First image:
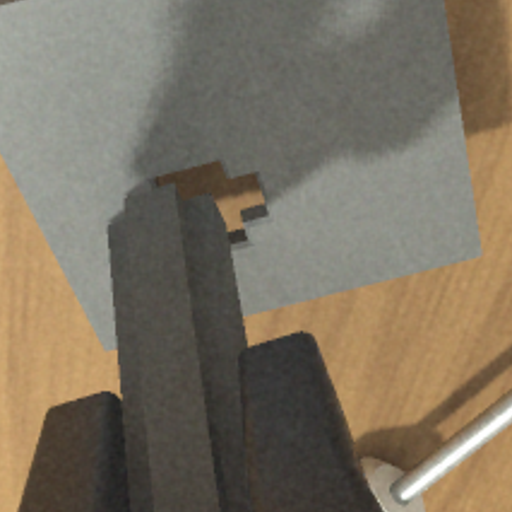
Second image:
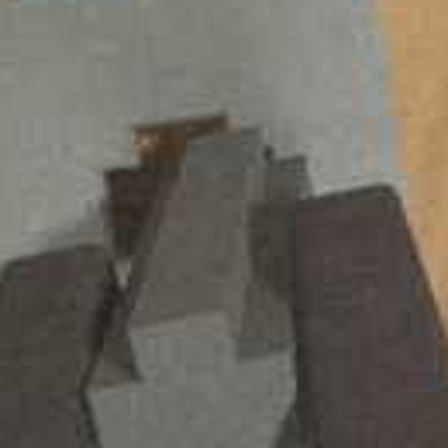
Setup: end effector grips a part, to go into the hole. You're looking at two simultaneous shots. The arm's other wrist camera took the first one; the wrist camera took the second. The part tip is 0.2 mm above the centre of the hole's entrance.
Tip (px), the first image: [166, 223]
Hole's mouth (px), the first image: [202, 213]
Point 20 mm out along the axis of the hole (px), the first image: [224, 357]
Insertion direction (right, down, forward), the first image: [-0.12, -0.66, 0.74]
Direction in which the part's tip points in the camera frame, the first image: [-0.13, -0.66, 0.74]
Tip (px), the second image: [240, 202]
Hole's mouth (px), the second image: [190, 206]
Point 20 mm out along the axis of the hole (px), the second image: [168, 291]
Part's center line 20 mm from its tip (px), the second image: [224, 285]
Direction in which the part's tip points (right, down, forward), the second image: [0.06, -0.09, 0.99]
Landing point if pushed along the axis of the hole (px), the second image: [240, 201]
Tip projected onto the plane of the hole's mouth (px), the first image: [166, 221]
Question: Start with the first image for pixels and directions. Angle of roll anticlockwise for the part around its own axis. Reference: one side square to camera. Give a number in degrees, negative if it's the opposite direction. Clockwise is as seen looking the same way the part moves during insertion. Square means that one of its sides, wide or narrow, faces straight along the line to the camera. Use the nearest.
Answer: 15
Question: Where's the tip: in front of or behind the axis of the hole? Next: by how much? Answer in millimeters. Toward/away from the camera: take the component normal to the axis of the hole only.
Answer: 0.6 mm behind
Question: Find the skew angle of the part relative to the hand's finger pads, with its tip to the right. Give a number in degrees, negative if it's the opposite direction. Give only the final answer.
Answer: 0
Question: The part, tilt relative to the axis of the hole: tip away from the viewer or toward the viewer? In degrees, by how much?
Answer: 0°
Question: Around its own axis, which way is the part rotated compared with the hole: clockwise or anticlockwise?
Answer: Anticlockwise
